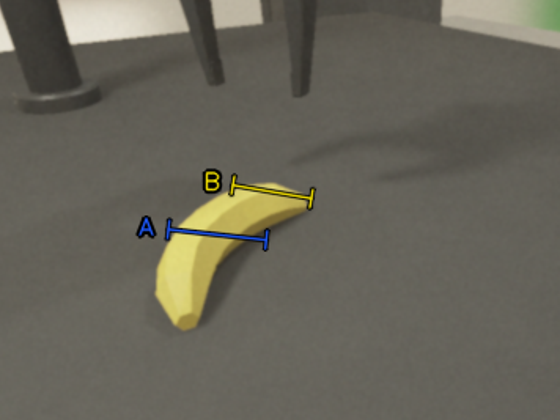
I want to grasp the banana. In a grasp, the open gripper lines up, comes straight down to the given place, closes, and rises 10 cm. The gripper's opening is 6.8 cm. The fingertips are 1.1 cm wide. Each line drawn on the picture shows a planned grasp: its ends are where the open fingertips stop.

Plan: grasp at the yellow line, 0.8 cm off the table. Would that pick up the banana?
No.
